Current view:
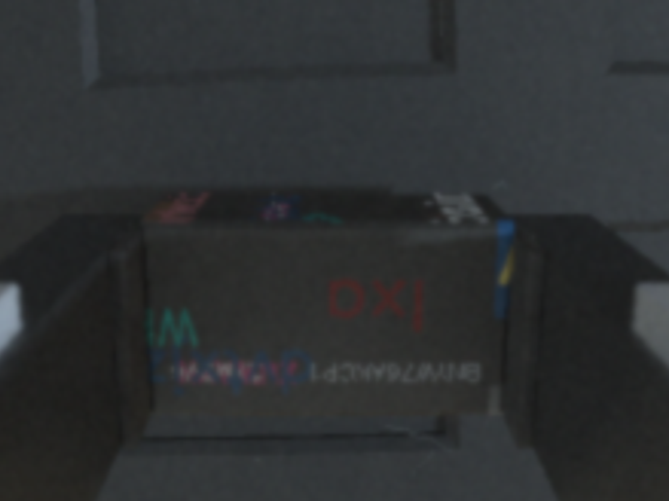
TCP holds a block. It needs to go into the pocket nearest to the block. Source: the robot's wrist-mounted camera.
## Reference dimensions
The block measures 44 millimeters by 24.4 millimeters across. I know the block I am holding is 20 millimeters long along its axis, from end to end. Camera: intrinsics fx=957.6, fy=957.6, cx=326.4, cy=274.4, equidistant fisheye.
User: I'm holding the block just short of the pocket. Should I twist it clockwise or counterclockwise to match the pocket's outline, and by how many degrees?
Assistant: Counterclockwise, 2 degrees.
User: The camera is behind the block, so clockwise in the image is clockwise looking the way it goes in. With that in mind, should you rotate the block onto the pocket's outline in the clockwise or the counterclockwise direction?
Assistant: Rotate it in the counterclockwise direction.
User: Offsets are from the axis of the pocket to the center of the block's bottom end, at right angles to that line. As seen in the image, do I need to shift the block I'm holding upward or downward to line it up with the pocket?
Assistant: downward
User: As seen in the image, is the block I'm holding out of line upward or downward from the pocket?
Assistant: upward
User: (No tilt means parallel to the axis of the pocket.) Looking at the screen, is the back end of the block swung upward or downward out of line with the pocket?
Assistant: downward
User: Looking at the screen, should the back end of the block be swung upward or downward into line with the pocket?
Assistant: upward
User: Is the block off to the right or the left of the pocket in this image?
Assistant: The right
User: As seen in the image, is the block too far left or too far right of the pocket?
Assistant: Too far right
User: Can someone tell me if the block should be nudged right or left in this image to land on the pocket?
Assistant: It should be nudged left.
